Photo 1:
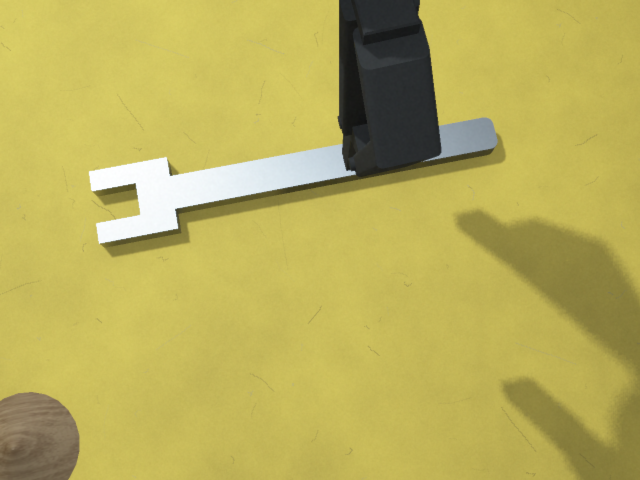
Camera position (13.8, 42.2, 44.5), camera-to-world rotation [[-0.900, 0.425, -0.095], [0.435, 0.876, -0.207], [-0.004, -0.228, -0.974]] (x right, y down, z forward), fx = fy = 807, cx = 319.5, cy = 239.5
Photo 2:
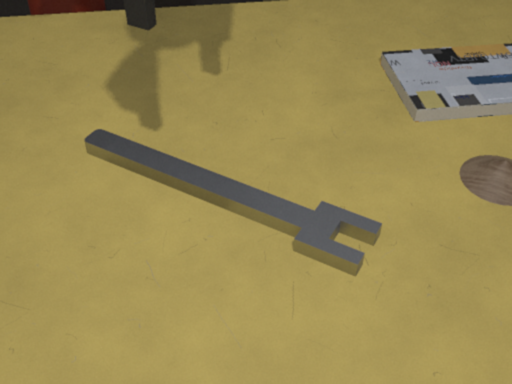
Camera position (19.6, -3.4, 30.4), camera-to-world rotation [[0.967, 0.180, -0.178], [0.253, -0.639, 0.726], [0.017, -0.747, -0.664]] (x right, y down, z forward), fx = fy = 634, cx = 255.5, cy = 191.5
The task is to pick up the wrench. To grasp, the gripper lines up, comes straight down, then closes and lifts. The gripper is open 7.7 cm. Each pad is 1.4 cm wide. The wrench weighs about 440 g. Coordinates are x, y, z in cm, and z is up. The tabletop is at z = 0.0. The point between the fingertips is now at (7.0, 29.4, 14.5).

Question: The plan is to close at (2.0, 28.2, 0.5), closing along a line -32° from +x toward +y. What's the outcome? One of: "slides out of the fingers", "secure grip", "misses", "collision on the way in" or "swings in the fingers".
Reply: collision on the way in
